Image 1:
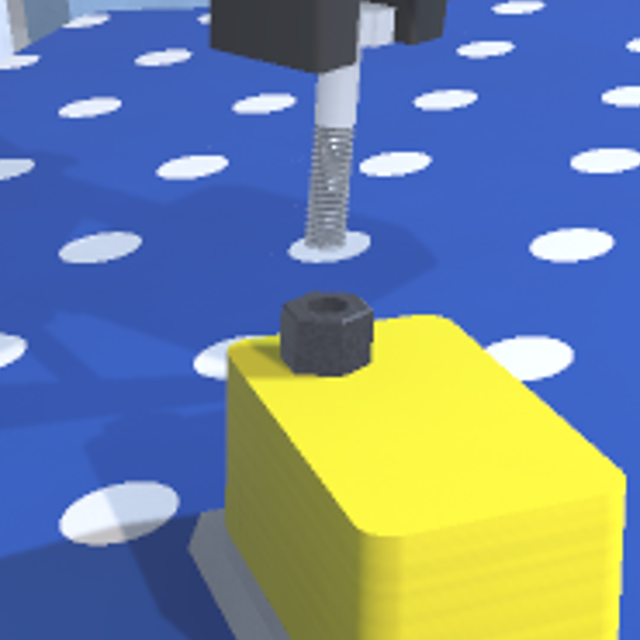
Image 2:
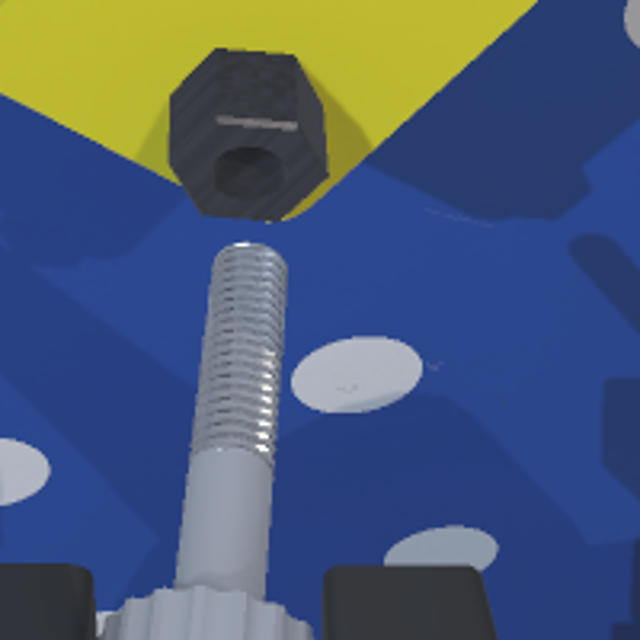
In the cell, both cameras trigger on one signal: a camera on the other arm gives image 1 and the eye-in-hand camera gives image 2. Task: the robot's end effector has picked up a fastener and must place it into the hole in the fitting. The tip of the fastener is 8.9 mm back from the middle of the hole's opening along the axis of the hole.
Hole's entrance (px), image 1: (327, 305)
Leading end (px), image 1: (324, 245)
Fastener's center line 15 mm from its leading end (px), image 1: (333, 143)
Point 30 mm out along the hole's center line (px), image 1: (330, 103)
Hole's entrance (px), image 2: (248, 173)
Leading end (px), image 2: (250, 266)
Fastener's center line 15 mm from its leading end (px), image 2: (234, 436)
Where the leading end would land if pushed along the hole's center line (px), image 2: (248, 179)
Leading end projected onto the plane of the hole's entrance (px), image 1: (323, 304)
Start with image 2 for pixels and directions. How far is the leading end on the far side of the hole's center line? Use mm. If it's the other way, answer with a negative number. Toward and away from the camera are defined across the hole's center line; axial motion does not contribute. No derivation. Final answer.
0.7
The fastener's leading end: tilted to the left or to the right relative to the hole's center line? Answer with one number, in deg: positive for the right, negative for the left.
5
